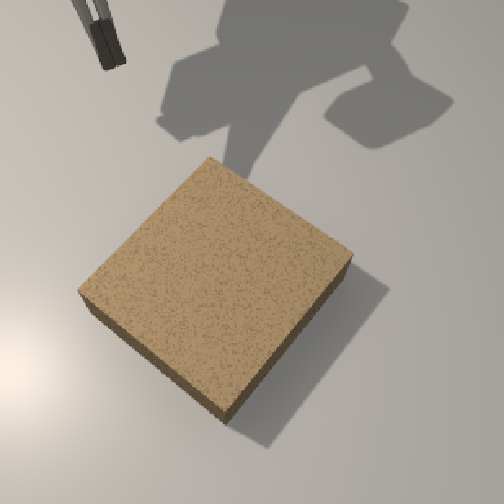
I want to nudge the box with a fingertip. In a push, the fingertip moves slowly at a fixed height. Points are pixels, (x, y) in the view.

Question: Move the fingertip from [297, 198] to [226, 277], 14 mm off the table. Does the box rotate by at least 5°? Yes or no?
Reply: No
